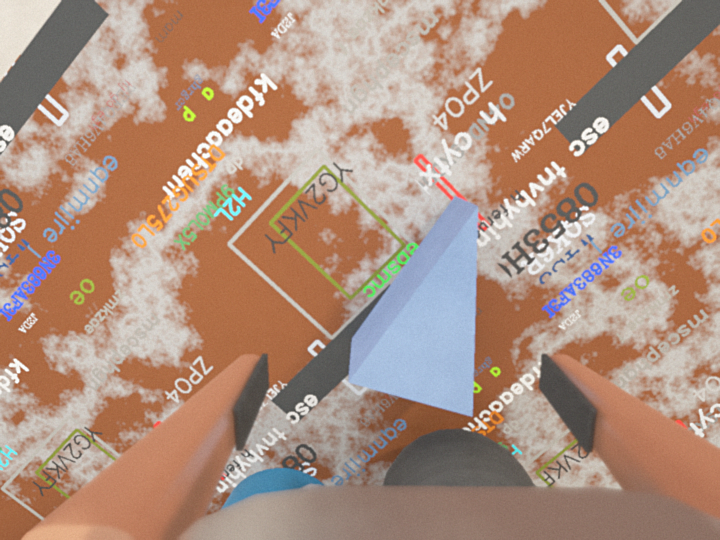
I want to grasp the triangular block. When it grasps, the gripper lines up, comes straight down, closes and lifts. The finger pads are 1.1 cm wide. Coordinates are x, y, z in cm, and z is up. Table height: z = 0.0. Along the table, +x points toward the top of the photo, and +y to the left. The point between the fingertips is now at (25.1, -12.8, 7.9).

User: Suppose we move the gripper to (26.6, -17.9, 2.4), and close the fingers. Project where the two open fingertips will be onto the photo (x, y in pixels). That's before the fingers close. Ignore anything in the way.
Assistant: (422, 276) and (624, 275)

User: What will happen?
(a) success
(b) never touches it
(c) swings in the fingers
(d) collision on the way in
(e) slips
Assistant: d

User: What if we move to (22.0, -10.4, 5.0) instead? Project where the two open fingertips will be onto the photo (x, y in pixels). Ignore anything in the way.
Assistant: (224, 414) and (439, 415)

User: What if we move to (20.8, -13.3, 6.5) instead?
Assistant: (296, 468) and (527, 469)
